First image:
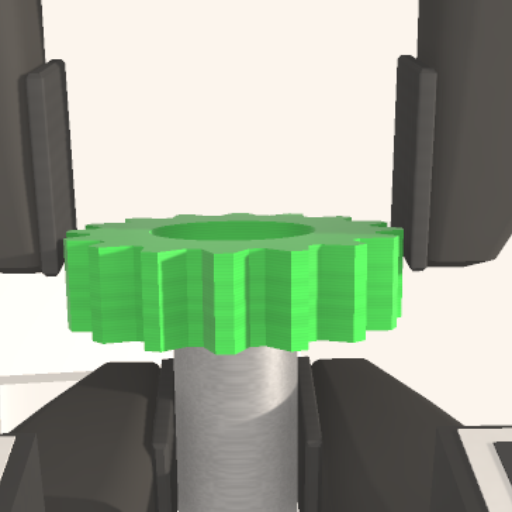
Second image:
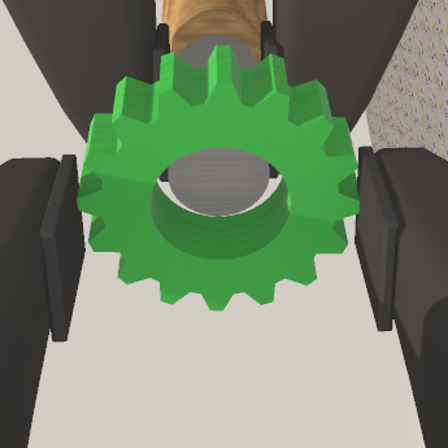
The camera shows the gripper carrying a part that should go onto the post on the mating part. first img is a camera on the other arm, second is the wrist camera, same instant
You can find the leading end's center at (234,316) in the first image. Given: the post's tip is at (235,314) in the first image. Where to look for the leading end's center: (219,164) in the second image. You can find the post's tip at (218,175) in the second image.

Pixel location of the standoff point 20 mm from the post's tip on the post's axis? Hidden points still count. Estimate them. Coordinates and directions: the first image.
(231,63)
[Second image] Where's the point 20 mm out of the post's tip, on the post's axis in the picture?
(222,311)
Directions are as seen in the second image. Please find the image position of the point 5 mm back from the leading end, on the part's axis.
(220,193)
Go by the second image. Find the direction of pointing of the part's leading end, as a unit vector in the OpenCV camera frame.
[-0.04, -0.56, 0.83]
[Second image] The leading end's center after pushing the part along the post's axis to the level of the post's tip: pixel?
(219,163)
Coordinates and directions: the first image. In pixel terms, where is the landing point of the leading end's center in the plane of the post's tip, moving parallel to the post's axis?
(234,318)
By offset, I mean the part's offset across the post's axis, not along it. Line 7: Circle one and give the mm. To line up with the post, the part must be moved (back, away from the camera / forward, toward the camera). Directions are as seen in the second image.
Back, away from the camera, 1.6 mm
